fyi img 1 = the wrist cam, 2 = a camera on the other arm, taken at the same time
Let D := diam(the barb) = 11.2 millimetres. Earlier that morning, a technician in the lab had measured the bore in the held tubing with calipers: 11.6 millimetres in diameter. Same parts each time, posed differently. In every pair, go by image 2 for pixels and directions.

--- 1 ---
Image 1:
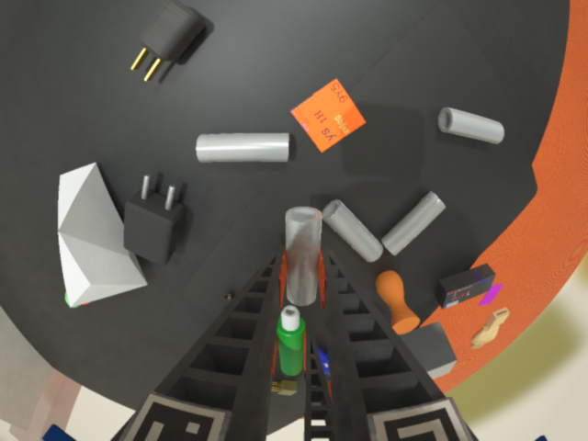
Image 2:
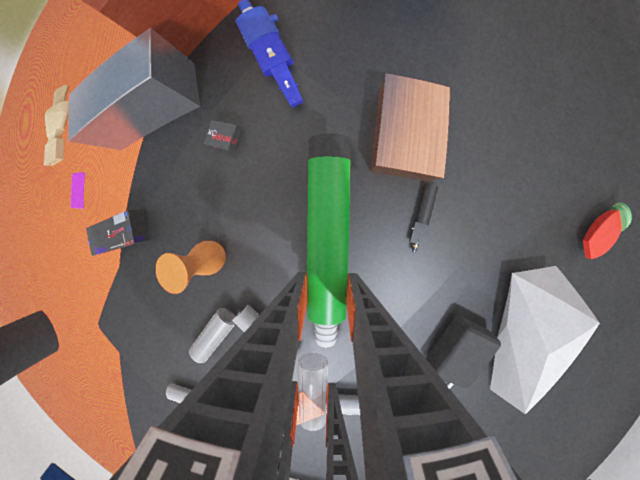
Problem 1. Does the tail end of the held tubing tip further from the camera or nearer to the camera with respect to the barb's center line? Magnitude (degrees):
further, 5°
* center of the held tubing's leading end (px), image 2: (312, 361)
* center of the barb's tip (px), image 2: (325, 342)
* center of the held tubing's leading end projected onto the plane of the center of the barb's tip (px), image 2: (312, 340)
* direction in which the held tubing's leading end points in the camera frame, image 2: [0.02, -0.98, -0.19]

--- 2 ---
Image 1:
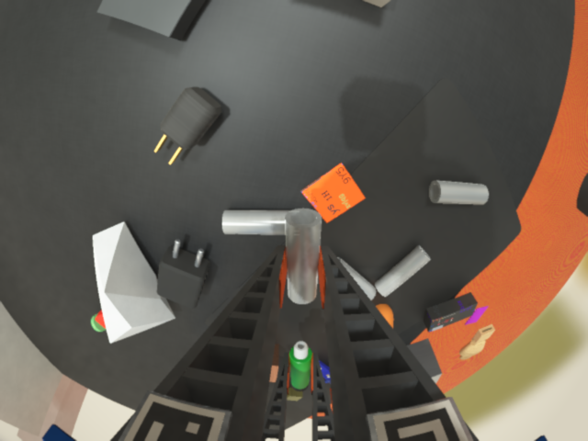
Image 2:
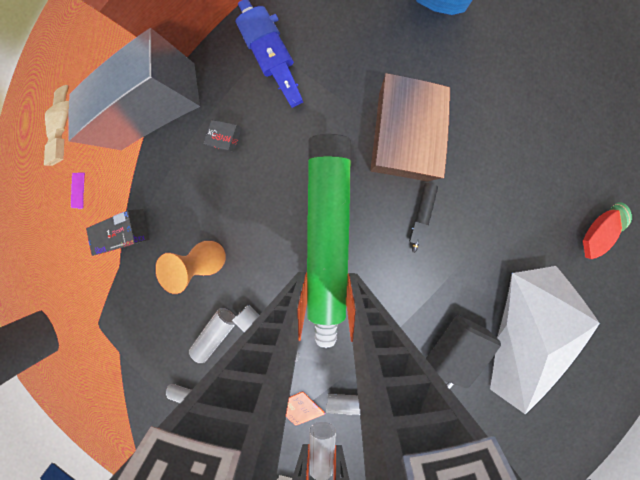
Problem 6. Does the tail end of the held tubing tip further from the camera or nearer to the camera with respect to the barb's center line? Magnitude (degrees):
0°
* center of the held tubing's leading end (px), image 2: (322, 430)
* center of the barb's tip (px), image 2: (325, 342)
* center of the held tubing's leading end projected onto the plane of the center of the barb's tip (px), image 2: (325, 342)
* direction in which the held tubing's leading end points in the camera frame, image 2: [0.02, -1.00, -0.10]

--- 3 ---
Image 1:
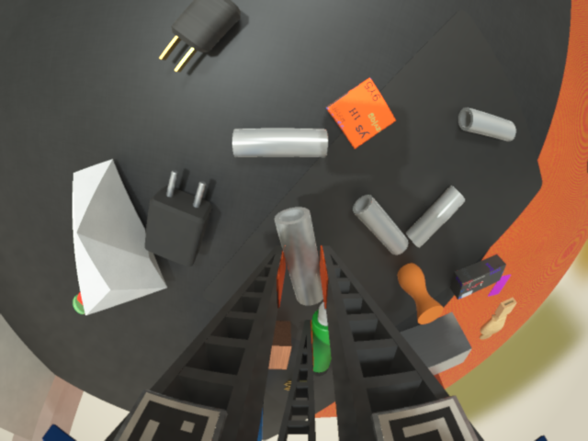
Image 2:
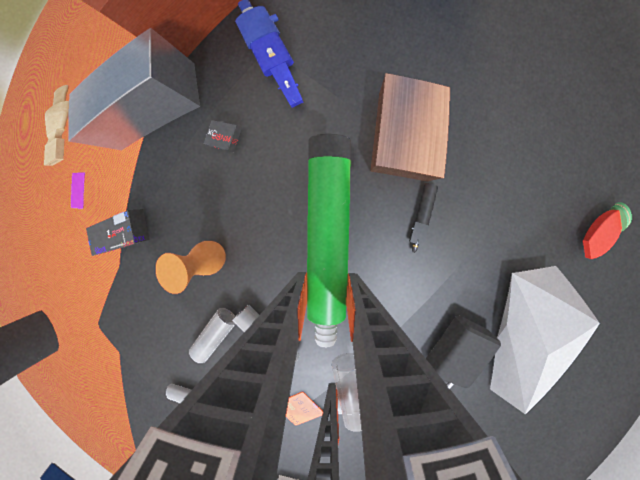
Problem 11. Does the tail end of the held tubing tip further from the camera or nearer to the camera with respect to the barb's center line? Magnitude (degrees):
further, 5°
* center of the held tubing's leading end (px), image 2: (347, 361)
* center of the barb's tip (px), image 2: (325, 342)
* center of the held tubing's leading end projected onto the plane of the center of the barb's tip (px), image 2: (348, 343)
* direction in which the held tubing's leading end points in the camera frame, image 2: [-0.18, -0.97, -0.17]

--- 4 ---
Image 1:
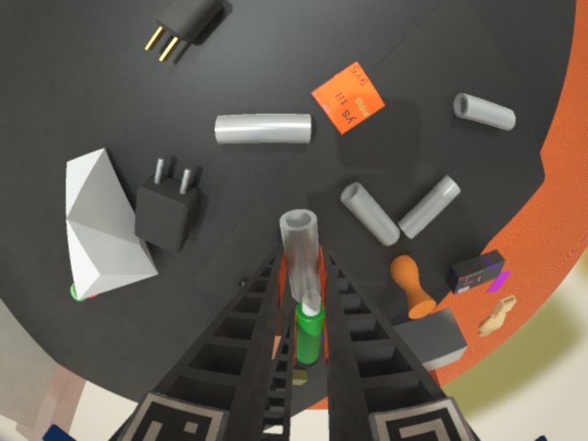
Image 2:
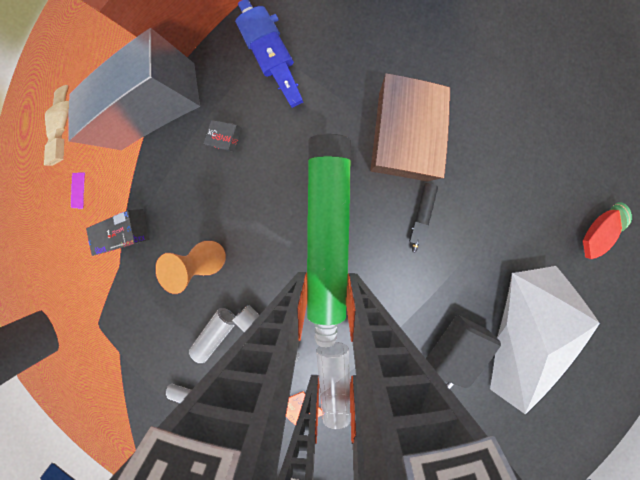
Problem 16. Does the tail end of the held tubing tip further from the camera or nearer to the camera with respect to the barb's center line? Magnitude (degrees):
0°
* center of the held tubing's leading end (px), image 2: (332, 349)
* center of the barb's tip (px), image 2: (325, 342)
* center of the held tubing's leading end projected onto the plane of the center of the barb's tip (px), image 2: (332, 343)
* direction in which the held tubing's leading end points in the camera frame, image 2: [-0.07, -0.99, -0.09]

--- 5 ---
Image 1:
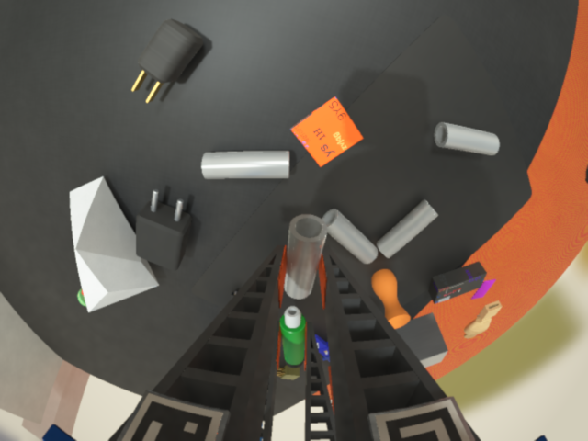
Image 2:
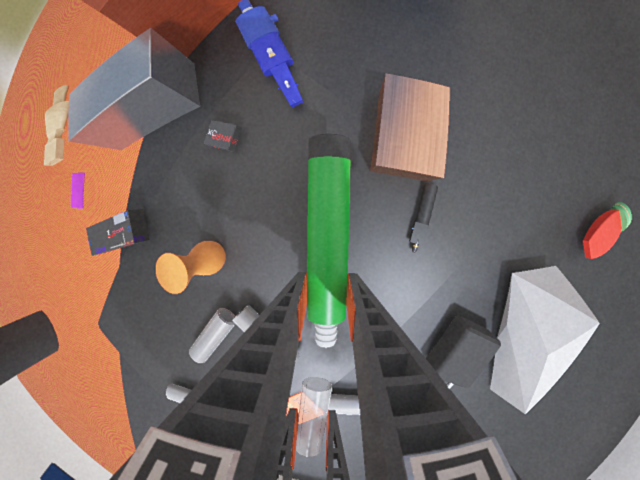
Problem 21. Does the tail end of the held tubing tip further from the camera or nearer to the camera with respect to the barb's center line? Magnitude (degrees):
nearer, 7°
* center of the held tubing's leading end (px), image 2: (317, 383)
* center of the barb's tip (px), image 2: (325, 342)
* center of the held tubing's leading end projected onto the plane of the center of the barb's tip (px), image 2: (317, 341)
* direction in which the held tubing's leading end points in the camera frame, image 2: [0.11, -0.99, 0.03]

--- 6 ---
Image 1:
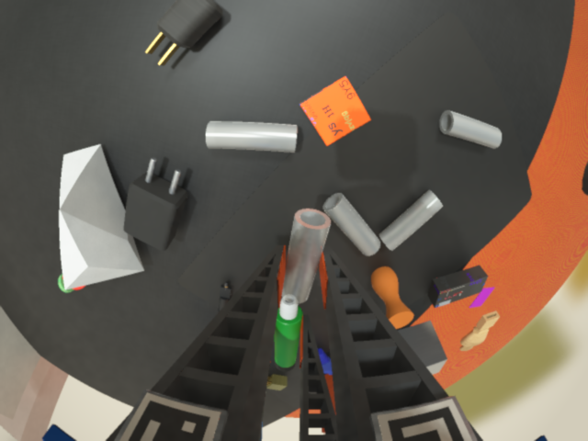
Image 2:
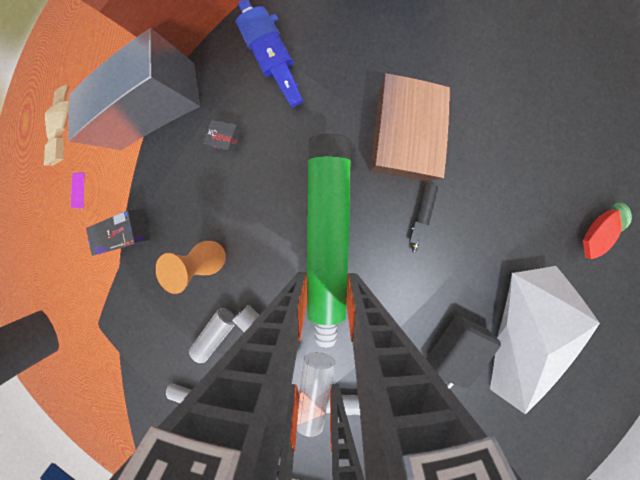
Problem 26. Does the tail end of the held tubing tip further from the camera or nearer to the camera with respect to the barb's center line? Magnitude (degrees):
0°
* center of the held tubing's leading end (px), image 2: (319, 360)
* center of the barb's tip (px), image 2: (325, 342)
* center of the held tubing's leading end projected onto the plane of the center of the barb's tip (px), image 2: (319, 344)
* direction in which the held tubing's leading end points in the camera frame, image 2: [0.12, -0.99, -0.10]
